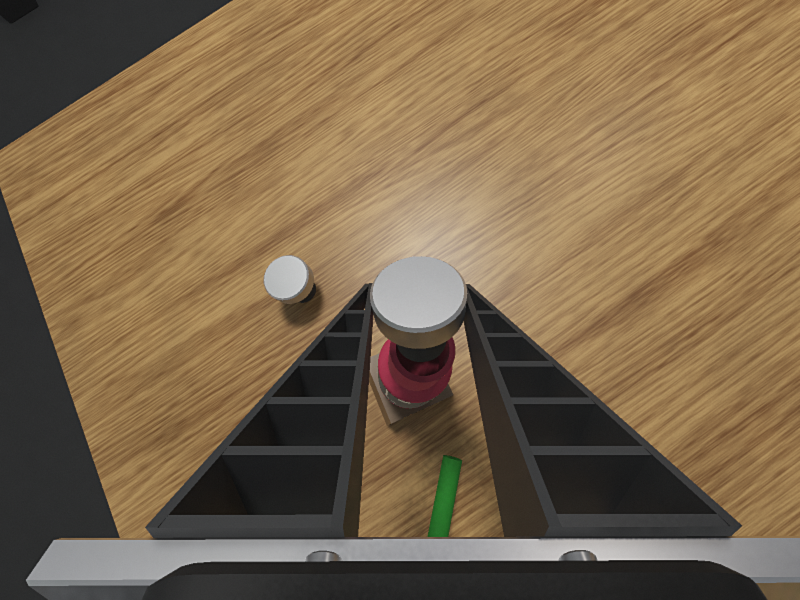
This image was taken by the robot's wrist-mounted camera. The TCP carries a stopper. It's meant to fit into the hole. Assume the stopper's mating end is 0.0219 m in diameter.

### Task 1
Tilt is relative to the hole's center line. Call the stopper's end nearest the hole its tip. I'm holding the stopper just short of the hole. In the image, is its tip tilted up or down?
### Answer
Down
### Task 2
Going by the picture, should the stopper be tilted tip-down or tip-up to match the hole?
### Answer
tip-up
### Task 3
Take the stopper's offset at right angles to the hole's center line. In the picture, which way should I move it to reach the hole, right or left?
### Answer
right
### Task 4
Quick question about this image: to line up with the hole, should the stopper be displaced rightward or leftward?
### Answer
It should be displaced rightward.
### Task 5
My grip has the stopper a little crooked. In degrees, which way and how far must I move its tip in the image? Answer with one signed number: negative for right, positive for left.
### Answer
7°
